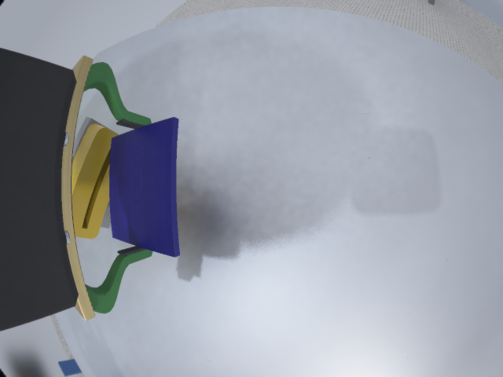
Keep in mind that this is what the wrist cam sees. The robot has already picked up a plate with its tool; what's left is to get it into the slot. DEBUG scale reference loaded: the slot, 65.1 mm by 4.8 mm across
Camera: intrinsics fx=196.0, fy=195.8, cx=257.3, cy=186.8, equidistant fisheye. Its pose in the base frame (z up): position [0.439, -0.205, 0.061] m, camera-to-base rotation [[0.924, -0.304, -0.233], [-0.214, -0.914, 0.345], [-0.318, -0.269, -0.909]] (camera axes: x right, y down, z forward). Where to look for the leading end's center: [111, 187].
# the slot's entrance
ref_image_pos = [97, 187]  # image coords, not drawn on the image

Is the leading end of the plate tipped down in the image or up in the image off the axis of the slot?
down

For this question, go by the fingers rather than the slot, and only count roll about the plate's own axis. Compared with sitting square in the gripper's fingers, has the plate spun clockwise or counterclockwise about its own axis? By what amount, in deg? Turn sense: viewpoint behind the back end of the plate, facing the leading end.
0°

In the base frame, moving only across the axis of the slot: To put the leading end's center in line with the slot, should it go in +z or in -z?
+z

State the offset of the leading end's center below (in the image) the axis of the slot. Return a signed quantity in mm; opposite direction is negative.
-2.7

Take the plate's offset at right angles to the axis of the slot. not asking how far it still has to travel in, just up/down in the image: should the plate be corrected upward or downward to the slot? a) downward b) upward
a

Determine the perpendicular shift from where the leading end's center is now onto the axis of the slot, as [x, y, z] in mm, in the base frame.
[-4.6, -5.7, 2.3]

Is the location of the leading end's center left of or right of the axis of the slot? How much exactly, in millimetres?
right, 7.2 mm

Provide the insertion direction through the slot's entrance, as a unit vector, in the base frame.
[-0.78, 0.62, 0.00]

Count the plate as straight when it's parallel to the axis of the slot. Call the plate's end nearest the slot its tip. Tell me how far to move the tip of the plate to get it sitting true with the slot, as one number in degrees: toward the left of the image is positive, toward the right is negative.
-16°

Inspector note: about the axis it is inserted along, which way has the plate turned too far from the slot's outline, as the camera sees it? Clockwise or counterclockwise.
counterclockwise

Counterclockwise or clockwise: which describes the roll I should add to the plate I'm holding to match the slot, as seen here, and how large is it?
Clockwise, 16°.

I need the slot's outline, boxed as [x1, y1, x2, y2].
[81, 143, 117, 228]

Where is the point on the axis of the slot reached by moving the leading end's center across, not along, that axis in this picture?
[104, 197]

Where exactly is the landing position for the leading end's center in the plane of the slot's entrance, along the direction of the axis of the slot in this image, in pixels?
[103, 179]

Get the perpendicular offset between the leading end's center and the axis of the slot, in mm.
7.7 mm
